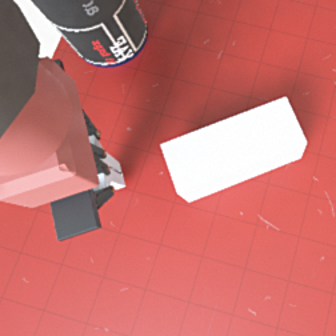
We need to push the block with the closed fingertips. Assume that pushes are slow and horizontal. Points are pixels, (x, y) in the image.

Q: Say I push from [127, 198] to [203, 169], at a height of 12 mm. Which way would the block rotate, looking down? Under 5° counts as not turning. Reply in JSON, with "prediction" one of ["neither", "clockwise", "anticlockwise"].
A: {"prediction": "neither"}
